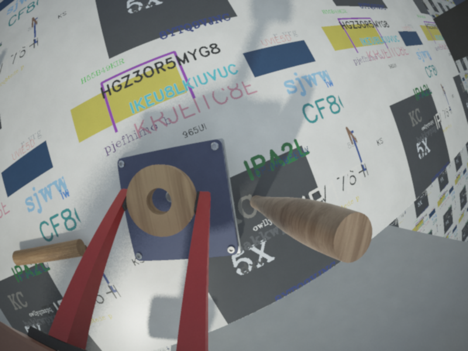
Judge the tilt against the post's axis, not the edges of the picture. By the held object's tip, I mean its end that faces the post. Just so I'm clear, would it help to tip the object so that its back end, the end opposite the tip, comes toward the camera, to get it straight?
No
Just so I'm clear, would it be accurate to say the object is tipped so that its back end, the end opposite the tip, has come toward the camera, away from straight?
Yes
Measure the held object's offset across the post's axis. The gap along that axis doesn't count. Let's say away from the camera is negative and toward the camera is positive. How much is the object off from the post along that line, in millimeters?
-1 mm
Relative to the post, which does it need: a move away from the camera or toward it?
toward
